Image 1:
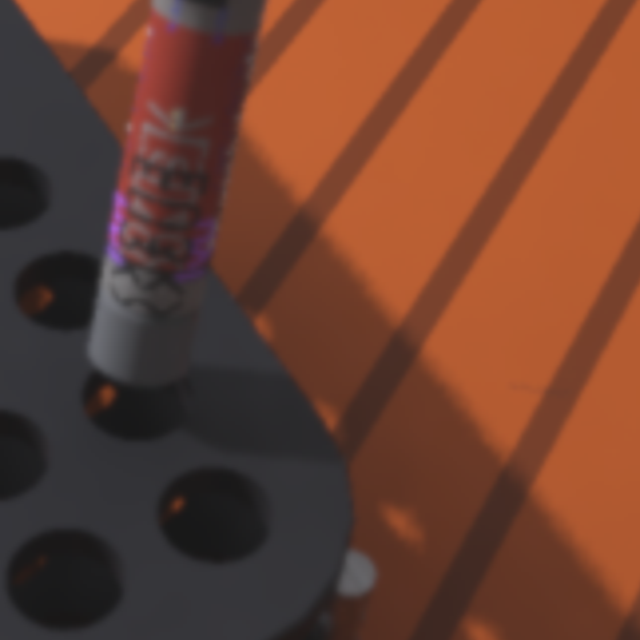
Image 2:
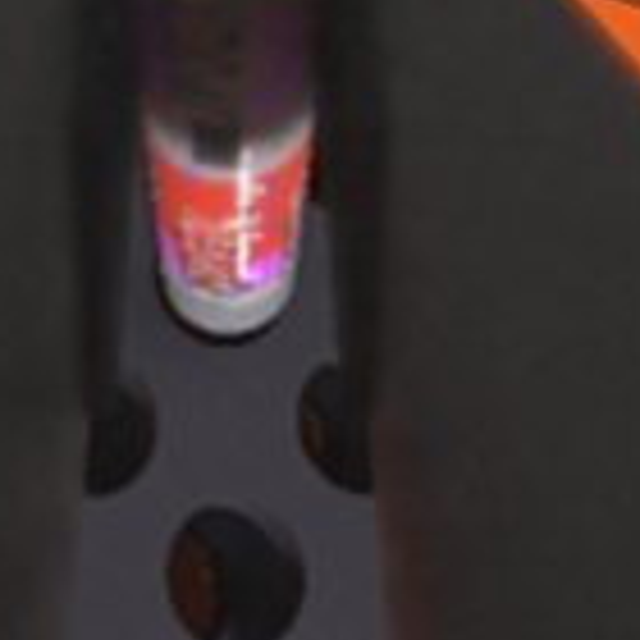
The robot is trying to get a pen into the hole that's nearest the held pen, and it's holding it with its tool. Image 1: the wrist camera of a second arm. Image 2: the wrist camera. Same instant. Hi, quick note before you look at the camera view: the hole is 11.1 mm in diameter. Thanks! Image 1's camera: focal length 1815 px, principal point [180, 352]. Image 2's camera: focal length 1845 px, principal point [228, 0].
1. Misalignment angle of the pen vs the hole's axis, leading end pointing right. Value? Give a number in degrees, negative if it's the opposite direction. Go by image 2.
21
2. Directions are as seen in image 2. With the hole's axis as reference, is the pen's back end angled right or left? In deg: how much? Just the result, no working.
left, 21°
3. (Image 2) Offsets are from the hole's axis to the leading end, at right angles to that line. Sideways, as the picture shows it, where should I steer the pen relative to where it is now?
Further right
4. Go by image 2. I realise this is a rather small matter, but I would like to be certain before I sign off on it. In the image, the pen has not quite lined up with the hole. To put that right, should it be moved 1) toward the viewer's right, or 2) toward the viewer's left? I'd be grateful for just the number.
1
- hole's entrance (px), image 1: [137, 396]
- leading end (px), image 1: [137, 366]
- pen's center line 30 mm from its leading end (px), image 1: [193, 83]
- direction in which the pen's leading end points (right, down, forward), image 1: [-0.18, 0.84, 0.50]
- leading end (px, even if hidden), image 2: [228, 271]
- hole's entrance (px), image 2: [220, 277]
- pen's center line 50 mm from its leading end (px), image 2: [228, 7]
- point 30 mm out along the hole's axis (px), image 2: [388, 168]
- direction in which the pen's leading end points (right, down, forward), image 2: [0.00, 0.40, 0.92]
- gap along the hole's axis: 3.7 mm
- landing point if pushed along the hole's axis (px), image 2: [211, 282]
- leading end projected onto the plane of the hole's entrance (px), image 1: [135, 389]
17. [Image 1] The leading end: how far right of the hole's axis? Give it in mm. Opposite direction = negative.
-0.2
